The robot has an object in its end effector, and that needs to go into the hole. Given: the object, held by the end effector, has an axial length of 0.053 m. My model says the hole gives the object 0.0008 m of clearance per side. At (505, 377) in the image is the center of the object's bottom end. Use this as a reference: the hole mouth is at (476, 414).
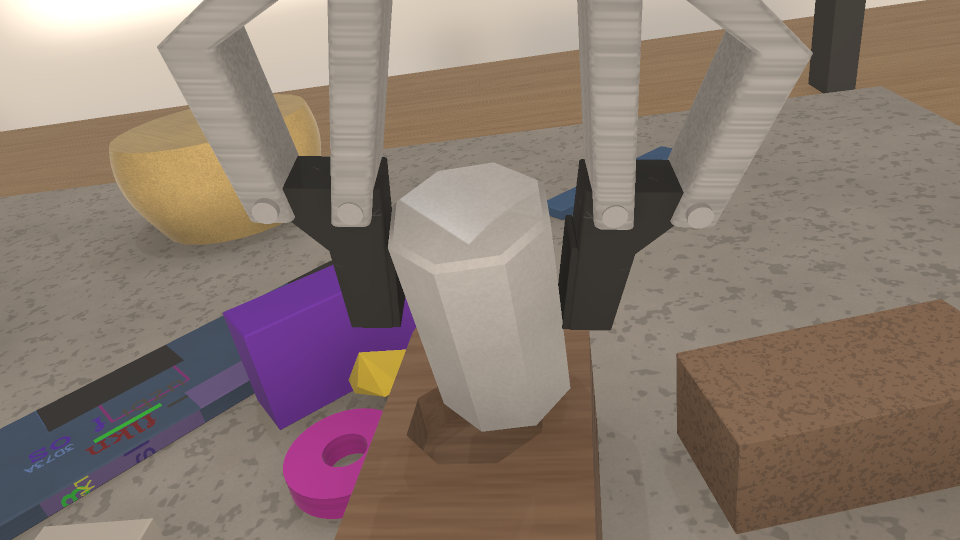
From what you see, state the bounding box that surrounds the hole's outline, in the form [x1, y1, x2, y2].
[408, 371, 544, 464]
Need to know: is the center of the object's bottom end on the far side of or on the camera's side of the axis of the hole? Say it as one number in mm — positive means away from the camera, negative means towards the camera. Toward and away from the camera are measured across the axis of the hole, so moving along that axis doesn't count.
6.6
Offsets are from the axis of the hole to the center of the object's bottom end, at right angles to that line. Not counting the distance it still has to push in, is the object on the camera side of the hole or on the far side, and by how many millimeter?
On the far side, 6.6 mm.
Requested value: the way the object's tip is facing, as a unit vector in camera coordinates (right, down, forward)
[0.17, 0.71, 0.69]
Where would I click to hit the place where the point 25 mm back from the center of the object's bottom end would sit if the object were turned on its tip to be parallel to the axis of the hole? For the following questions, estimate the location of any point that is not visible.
(491, 289)
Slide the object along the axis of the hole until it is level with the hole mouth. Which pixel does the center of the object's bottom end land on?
(507, 390)
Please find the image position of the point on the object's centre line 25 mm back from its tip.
(489, 309)
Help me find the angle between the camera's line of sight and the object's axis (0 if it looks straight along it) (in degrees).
37
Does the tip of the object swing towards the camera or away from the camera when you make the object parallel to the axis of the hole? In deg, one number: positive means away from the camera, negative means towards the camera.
-15
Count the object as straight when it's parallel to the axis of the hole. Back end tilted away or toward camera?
toward
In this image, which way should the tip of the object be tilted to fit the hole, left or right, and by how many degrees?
Left, 3 degrees
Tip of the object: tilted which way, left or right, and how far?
3° to the right
